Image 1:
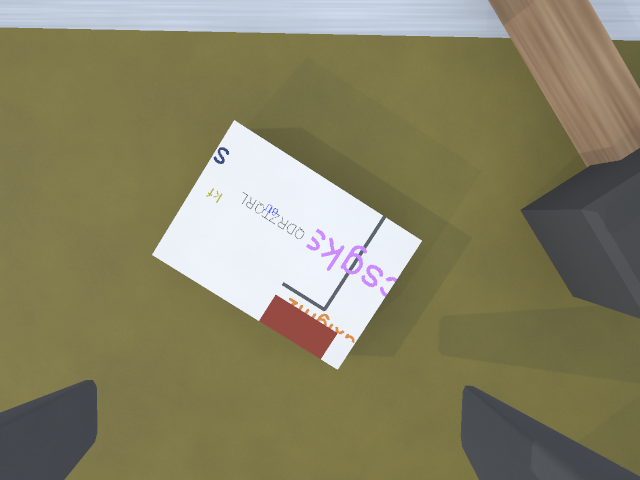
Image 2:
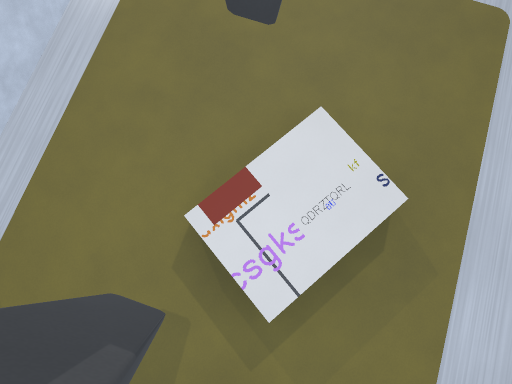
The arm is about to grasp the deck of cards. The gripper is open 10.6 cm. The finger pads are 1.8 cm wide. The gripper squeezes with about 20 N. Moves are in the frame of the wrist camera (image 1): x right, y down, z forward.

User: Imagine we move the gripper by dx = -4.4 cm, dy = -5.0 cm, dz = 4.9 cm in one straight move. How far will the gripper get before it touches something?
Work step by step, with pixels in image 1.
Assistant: Path of the gripper's tip: [279, 411] to [185, 240]
Height above the table: 8.4 cm to 3.1 cm
Nothing is in the way.
Answer: All the way

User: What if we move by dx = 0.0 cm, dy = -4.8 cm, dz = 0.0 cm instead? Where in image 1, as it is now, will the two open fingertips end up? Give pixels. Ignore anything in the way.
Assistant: [97, 243] and [461, 250]

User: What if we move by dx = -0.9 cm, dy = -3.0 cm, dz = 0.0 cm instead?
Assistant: [66, 304] and [431, 310]
